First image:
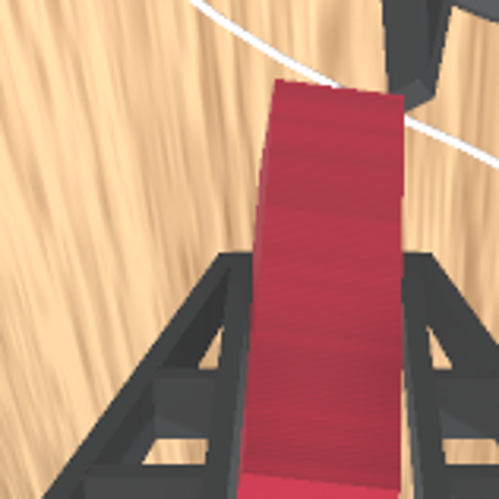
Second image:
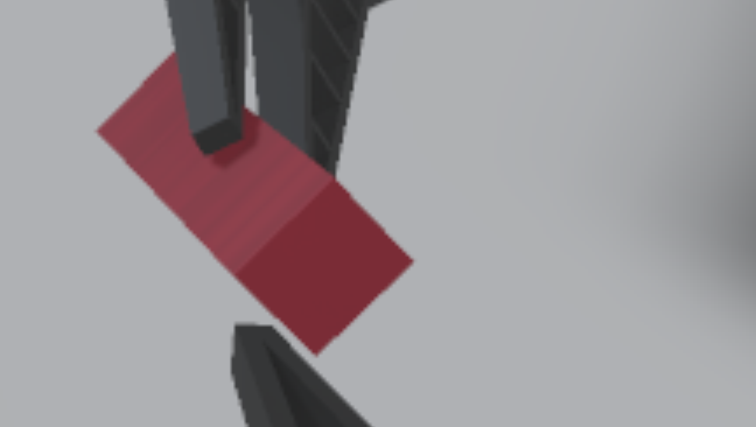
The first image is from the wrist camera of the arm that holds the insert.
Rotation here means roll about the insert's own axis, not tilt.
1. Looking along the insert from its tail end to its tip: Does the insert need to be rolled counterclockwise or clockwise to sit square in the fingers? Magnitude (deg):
counterclockwise, 8.4°
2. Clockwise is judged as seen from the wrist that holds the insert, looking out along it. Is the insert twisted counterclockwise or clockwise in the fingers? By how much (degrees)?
clockwise, 8.4°
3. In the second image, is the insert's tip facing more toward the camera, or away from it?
toward
